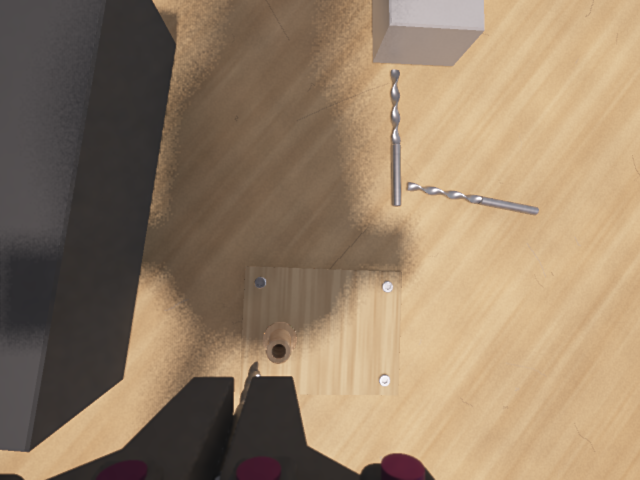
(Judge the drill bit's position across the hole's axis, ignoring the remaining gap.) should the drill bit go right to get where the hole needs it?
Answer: yes
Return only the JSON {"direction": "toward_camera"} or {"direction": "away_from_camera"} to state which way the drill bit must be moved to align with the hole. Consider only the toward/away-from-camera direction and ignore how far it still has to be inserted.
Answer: {"direction": "toward_camera"}
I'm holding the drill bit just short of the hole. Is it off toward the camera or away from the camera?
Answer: It's off away from the camera.
